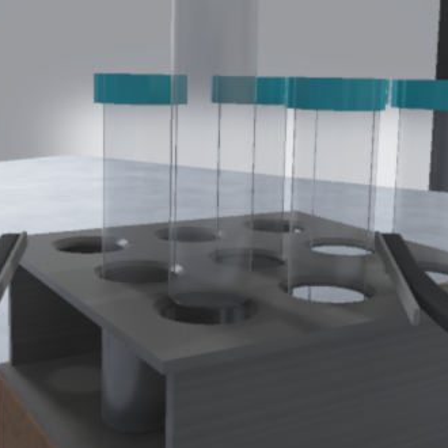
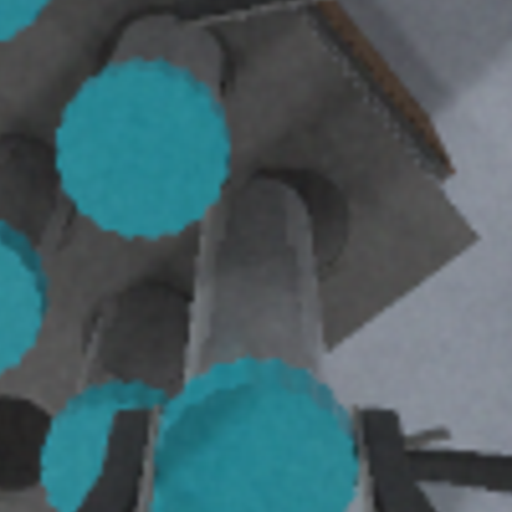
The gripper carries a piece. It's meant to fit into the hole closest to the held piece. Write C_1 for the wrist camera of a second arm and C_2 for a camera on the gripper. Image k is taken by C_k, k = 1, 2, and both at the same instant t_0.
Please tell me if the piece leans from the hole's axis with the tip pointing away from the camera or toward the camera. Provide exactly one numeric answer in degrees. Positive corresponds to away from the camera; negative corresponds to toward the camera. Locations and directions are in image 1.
0

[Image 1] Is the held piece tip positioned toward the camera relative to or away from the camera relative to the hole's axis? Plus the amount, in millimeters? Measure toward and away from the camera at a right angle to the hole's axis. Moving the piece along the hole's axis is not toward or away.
Away, 7 mm

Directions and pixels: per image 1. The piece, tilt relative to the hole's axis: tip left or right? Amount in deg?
0°
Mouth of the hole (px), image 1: [205, 307]
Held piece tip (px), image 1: [209, 297]
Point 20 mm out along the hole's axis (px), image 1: [207, 224]
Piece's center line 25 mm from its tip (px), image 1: [211, 198]
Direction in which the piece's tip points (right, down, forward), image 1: [-0.02, 0.99, 0.14]
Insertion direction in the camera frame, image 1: [-0.02, 0.99, 0.14]
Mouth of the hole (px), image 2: [293, 225]
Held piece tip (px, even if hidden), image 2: [256, 226]
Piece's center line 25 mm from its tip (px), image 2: [256, 272]
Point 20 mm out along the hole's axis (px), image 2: [296, 261]
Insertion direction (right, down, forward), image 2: [0.00, -0.37, 0.93]
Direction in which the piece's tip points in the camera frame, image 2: [0.00, -0.37, 0.93]
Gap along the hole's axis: 0 mm
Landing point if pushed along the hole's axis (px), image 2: [256, 226]
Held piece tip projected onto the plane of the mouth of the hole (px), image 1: [209, 298]
